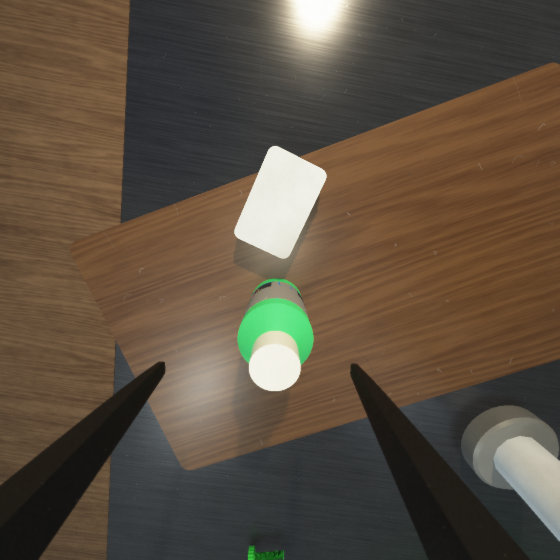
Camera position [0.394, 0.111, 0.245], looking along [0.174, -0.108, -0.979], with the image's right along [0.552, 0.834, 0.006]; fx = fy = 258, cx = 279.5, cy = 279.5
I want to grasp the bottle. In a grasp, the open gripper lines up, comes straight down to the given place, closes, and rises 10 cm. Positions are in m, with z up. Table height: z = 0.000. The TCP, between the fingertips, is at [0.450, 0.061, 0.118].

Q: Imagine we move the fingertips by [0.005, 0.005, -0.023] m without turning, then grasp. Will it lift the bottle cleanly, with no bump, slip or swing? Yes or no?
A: Yes

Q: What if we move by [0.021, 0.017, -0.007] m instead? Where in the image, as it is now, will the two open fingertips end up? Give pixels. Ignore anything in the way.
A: [216, 372] and [390, 374]

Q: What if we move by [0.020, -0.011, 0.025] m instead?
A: [150, 440] and [366, 442]
